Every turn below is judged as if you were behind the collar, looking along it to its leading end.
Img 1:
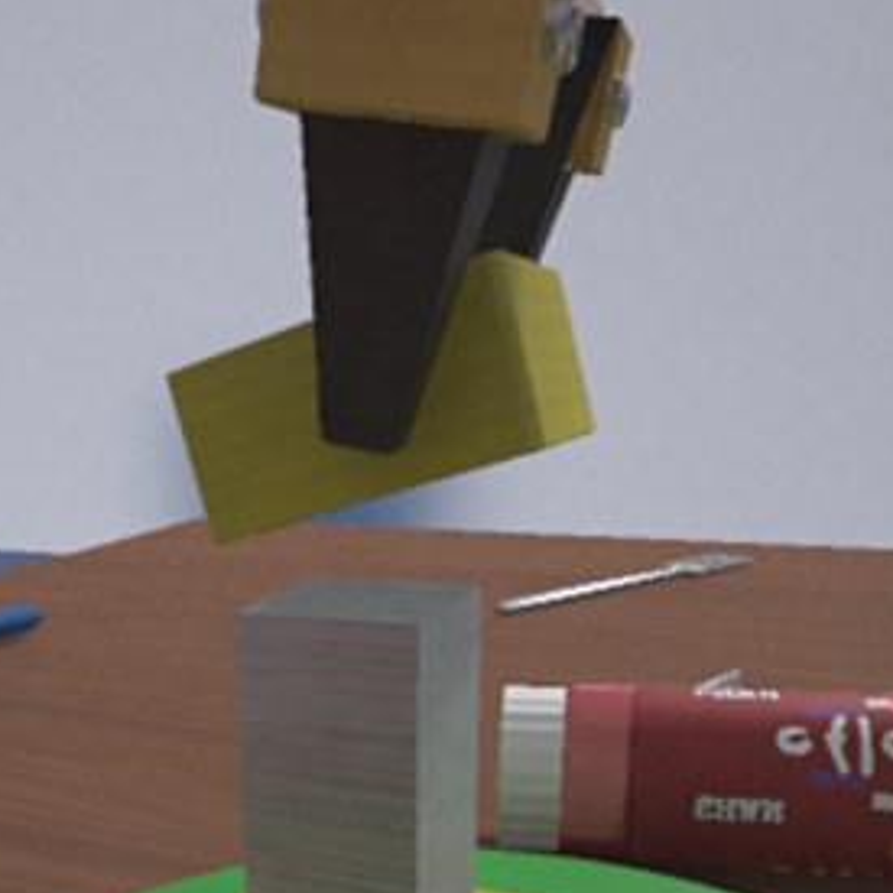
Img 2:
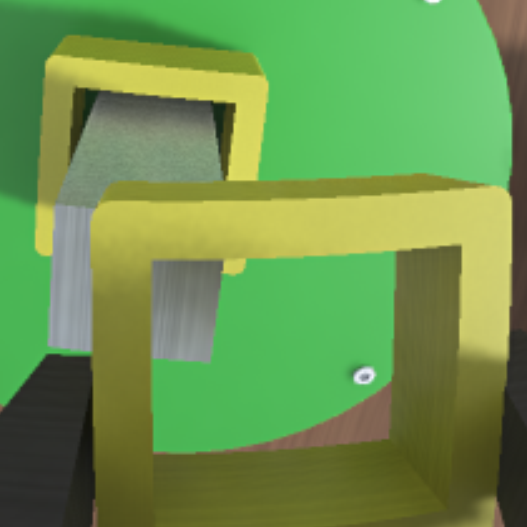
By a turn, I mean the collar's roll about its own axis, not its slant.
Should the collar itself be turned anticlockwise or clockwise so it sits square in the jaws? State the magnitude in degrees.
Anticlockwise, 1 degree
